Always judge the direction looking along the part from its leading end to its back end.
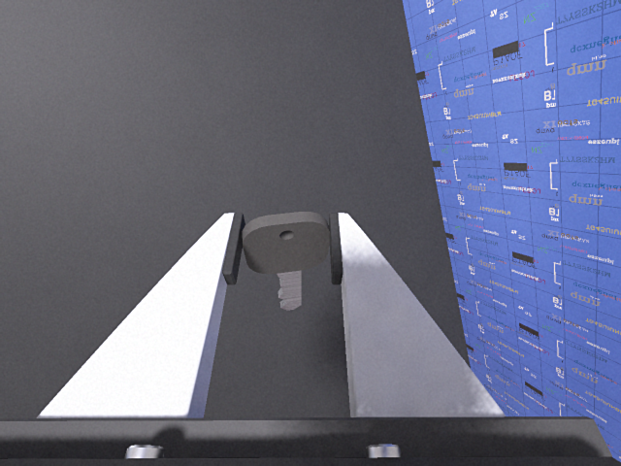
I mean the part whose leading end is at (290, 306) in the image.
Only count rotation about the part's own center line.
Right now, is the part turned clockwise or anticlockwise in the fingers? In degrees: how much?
clockwise, 9 deg
